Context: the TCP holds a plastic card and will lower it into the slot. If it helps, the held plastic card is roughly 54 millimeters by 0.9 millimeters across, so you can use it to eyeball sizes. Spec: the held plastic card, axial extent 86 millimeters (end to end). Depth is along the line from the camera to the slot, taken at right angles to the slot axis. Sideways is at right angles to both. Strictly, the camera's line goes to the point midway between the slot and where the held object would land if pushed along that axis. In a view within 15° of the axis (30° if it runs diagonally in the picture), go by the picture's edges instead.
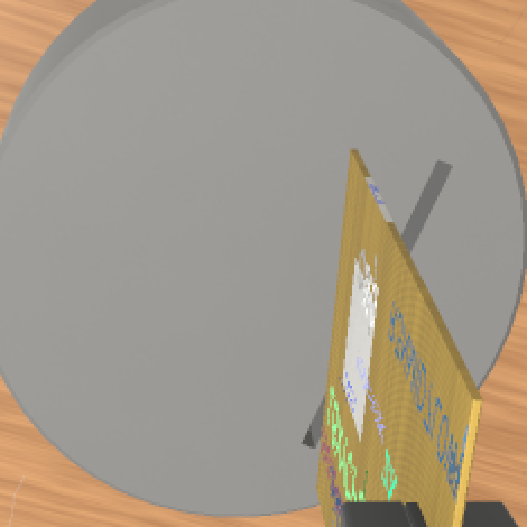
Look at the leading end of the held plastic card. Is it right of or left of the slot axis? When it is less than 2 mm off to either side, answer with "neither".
Left
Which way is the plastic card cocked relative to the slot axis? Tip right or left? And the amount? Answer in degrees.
0 deg
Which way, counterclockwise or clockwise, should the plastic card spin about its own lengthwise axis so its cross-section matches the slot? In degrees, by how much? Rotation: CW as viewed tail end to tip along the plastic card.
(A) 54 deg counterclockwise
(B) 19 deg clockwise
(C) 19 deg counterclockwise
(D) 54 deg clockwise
B
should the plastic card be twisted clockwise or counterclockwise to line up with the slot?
clockwise
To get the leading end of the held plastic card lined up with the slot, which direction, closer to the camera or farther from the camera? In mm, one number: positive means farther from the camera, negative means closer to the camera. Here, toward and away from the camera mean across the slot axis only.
14.8
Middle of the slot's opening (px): (372, 313)
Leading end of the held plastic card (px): (334, 329)
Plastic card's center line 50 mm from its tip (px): (383, 482)
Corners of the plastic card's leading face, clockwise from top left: (349, 158), (355, 158), (322, 479), (316, 479)
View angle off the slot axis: 23 deg
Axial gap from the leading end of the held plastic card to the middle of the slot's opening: 36.2 mm
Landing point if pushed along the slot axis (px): (310, 252)
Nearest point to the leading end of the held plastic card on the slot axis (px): (405, 396)
